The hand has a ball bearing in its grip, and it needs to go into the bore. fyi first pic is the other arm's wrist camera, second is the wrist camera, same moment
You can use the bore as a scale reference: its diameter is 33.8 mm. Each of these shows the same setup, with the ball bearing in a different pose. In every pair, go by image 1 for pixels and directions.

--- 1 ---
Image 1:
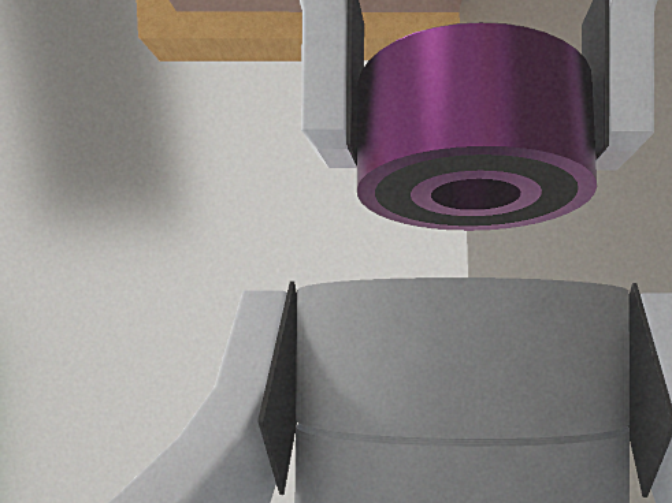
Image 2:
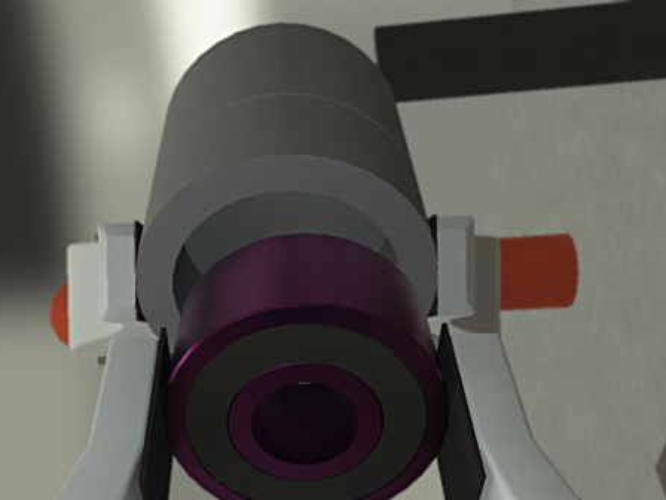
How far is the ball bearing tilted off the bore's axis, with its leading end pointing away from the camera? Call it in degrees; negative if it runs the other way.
-8
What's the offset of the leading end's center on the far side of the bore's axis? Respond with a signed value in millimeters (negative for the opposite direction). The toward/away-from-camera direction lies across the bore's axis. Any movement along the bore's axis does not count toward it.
1.7
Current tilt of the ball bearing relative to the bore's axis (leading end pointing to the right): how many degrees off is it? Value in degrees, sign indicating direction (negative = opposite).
1
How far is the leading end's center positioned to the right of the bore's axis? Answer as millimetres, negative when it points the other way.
1.8
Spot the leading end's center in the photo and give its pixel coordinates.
(475, 195)
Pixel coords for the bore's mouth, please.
(462, 293)
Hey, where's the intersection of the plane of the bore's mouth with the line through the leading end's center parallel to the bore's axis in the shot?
(475, 294)

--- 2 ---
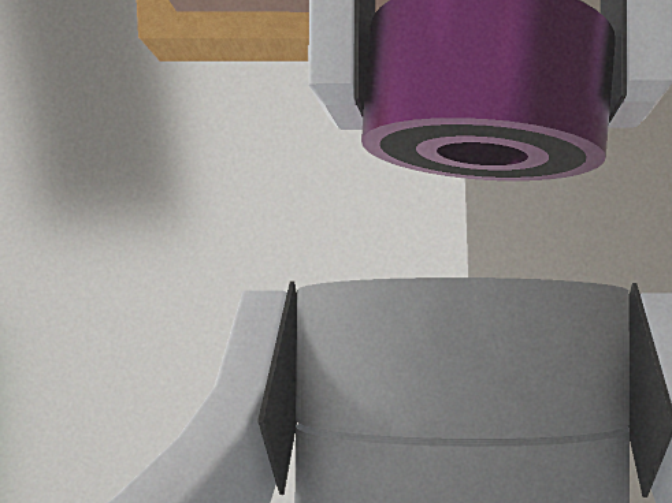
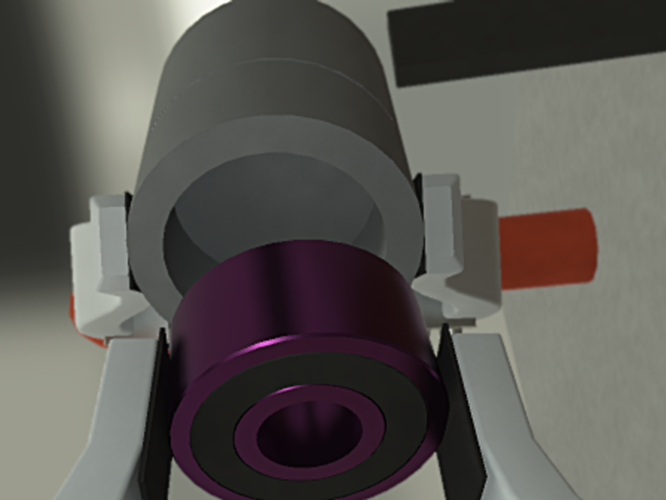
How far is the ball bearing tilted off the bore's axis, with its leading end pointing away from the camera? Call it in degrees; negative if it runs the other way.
2
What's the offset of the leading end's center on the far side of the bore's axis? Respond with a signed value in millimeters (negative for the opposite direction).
-0.2
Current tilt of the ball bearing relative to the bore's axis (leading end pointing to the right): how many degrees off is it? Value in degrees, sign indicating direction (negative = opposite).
-4
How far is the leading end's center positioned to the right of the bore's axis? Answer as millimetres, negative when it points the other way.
2.7
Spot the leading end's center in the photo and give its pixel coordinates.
(482, 154)
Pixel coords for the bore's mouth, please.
(462, 293)
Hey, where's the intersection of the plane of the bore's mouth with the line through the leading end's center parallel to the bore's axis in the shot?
(481, 293)

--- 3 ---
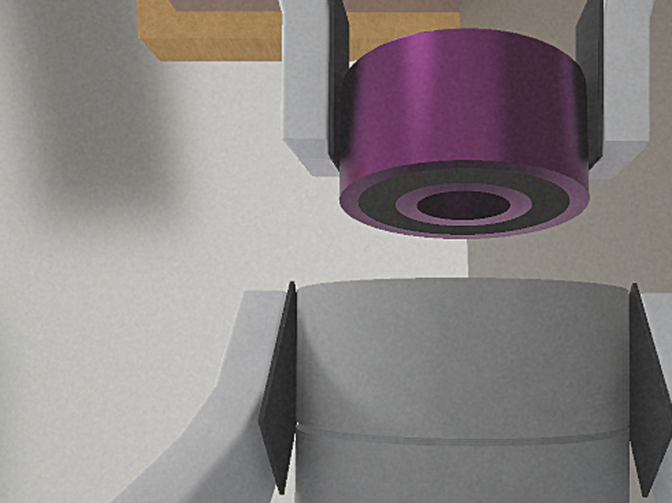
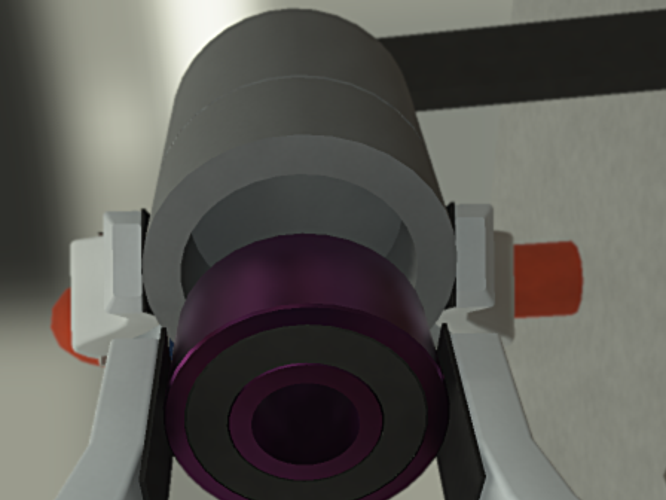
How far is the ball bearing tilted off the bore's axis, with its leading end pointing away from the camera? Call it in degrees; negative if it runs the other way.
-7
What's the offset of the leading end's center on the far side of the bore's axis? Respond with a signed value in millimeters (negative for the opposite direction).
-2.2
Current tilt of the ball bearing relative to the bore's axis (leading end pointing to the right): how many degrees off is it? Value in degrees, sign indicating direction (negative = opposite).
0
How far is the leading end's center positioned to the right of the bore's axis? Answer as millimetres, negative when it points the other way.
0.1
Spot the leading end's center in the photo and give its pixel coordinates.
(463, 206)
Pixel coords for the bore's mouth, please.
(462, 293)
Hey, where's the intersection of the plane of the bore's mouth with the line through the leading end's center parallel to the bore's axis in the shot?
(463, 292)

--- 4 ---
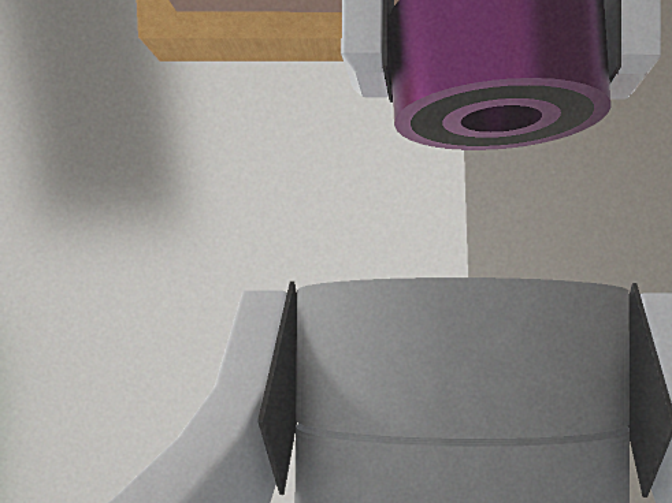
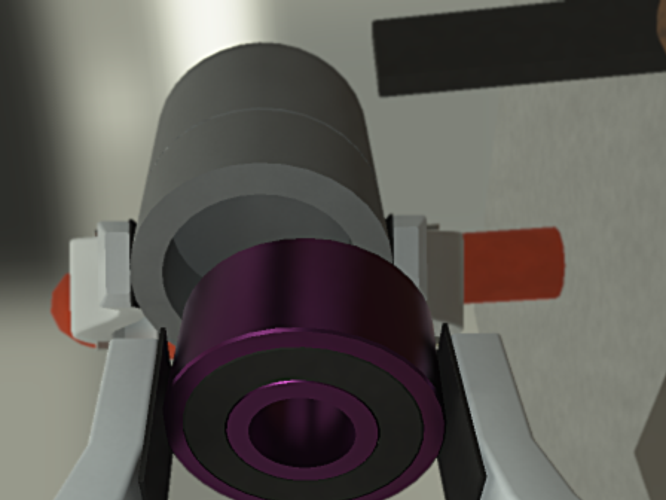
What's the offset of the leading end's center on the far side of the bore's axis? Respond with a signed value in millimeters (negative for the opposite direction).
12.1
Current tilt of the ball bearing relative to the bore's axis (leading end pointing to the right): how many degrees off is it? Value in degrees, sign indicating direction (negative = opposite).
4
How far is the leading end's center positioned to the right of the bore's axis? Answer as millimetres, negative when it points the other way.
5.6
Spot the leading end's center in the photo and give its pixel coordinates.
(501, 119)
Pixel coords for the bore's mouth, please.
(462, 293)
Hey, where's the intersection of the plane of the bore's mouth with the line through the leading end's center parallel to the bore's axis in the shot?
(500, 299)

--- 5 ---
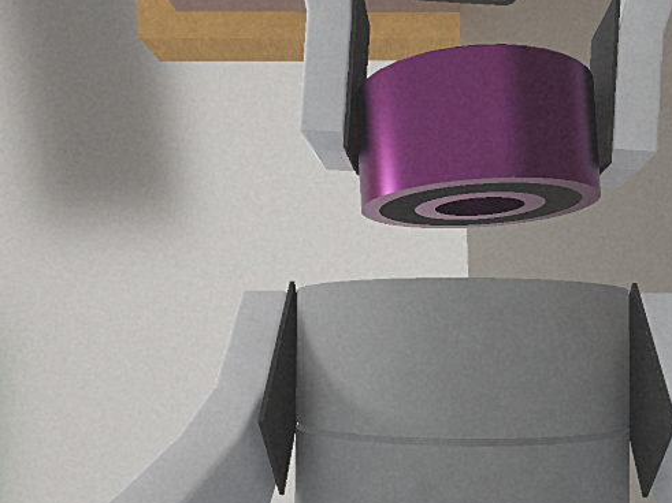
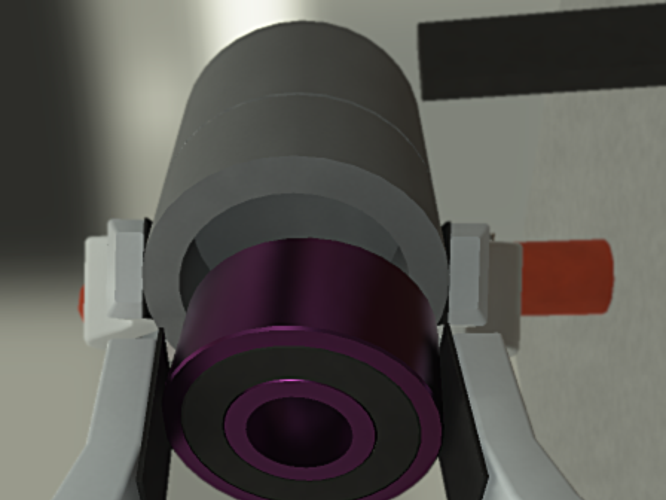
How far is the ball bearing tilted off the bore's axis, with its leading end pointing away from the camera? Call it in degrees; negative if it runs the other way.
0
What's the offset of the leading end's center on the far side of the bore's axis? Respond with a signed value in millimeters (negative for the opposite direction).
1.9
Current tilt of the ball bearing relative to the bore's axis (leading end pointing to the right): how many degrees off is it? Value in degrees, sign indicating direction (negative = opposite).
4
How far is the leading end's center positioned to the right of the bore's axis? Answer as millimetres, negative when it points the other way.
2.4
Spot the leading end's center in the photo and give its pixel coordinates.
(479, 207)
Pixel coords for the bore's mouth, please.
(462, 293)
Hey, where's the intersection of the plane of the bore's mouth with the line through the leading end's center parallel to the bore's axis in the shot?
(479, 294)

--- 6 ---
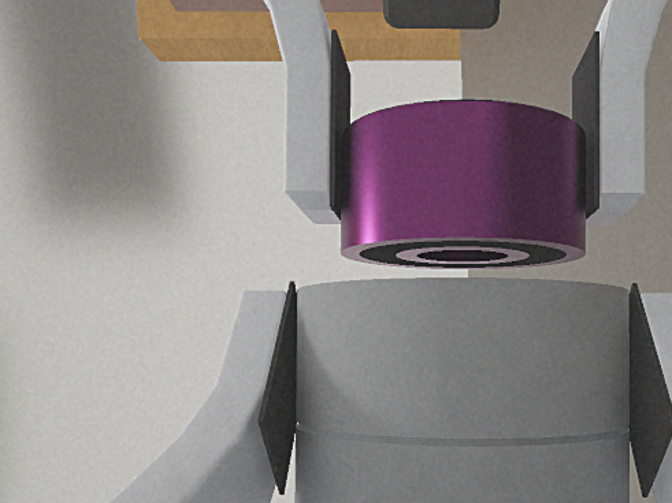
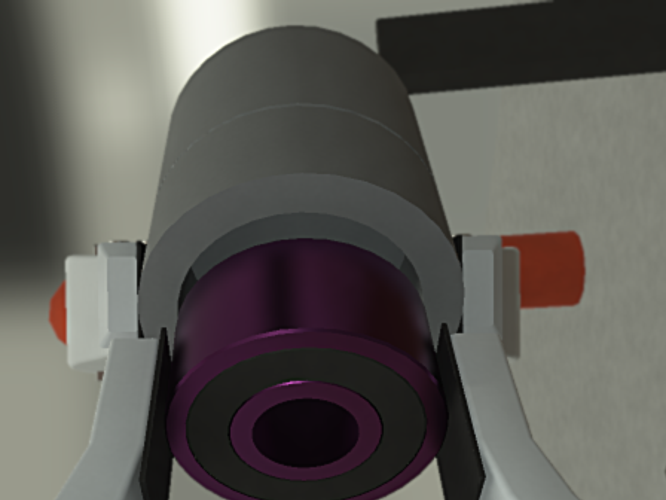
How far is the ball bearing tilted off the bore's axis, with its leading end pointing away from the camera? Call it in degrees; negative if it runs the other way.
0
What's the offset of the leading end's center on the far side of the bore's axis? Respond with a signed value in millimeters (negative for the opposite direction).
0.0
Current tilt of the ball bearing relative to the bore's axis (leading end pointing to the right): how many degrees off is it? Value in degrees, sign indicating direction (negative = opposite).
0
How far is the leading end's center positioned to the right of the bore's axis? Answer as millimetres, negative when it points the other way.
0.0
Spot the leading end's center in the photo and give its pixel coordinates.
(462, 256)
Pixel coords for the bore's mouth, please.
(462, 293)
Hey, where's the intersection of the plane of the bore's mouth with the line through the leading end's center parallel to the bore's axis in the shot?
(462, 293)
